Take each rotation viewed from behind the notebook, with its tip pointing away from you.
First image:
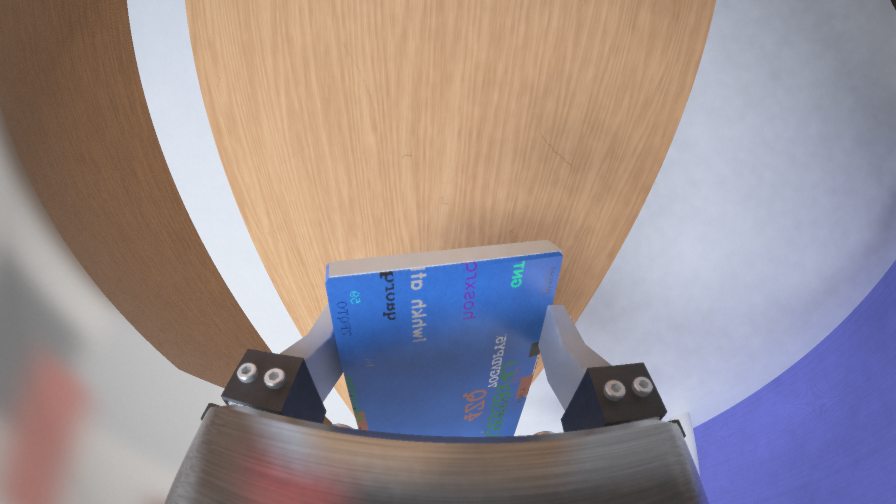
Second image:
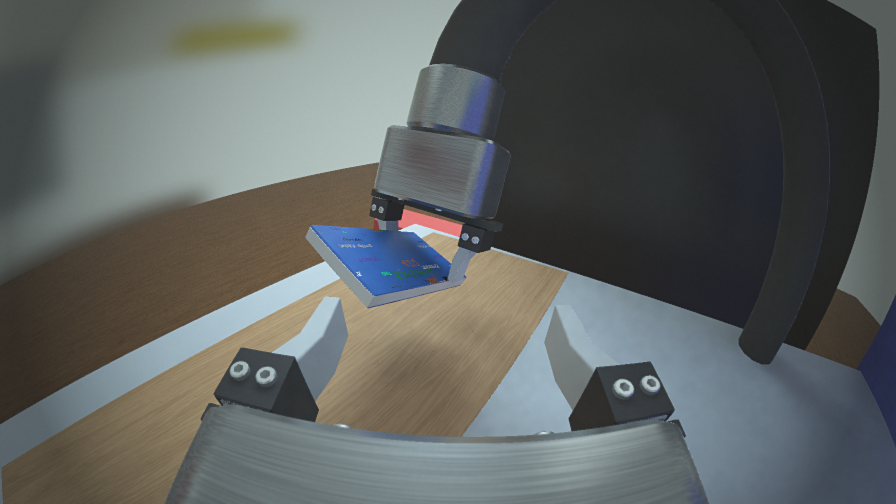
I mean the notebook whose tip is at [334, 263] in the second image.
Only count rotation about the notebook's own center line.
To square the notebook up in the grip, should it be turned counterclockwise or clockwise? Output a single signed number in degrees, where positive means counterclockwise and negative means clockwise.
-19
